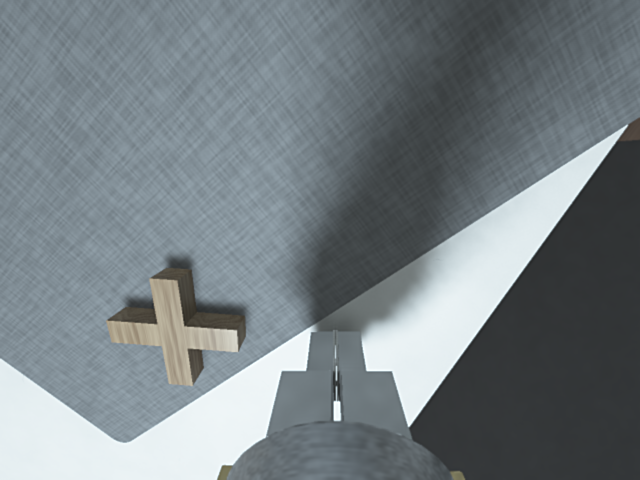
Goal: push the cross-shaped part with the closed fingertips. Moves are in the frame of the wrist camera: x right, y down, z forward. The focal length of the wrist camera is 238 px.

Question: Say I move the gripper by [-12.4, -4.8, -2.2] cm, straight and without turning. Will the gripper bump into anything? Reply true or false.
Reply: true
